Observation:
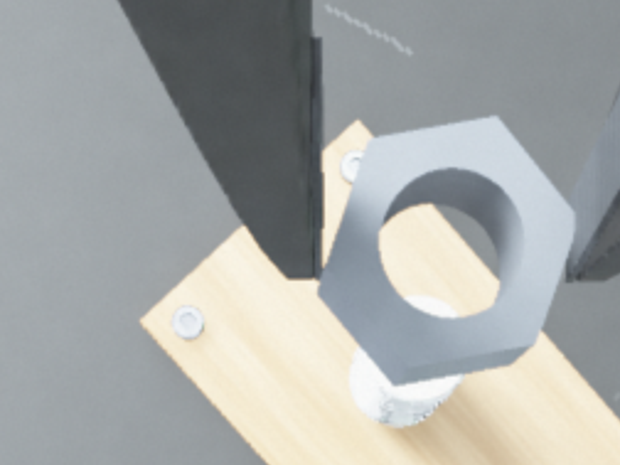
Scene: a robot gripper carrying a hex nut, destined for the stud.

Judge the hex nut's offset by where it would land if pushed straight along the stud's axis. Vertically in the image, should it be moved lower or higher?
Lower

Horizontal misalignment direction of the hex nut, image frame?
left

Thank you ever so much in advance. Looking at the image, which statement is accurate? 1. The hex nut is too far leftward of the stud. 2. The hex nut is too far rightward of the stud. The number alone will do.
1
